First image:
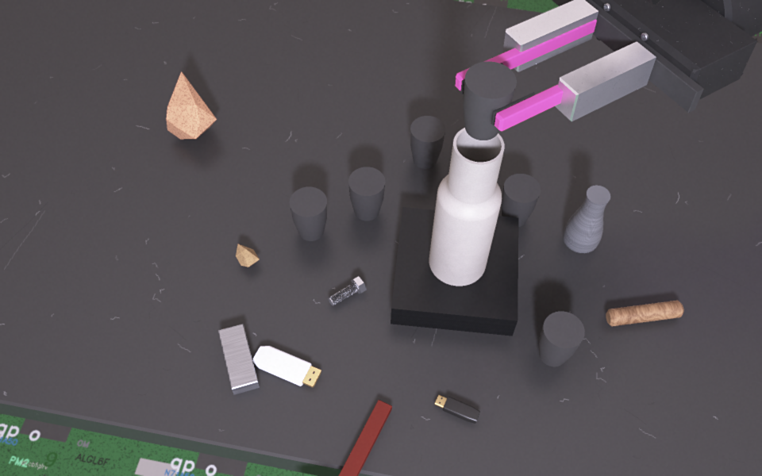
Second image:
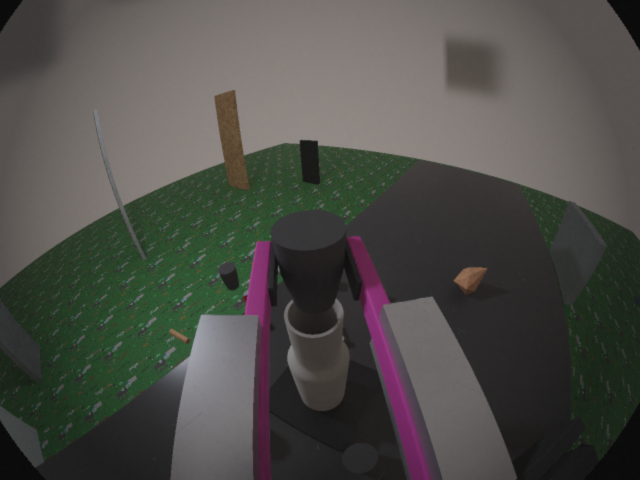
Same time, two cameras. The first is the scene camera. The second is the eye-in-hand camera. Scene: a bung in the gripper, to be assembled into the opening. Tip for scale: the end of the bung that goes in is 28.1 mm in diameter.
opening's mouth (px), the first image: (478, 144)
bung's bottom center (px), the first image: (482, 127)
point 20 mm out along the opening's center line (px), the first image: (482, 123)
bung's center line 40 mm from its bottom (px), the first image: (490, 80)
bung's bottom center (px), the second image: (314, 297)
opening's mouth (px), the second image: (313, 312)
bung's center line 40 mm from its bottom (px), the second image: (308, 229)
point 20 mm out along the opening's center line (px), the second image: (311, 288)
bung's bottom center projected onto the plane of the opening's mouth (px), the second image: (316, 314)
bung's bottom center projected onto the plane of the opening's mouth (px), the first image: (479, 142)

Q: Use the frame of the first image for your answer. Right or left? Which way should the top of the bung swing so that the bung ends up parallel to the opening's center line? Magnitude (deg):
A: 0 degrees
